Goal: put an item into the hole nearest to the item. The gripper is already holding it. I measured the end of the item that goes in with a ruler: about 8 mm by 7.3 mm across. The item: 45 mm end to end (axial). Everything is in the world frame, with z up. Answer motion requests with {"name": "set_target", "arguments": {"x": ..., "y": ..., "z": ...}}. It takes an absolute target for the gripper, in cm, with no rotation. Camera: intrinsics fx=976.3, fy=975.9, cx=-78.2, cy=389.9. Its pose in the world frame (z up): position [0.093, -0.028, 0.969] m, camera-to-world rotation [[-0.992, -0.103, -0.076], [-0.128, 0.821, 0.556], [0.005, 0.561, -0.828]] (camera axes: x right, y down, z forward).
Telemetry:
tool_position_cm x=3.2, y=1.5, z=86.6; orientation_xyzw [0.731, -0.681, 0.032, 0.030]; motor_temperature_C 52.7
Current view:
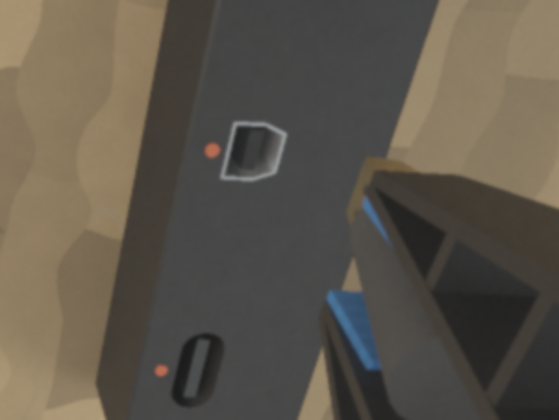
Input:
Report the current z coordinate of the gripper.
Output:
86.6
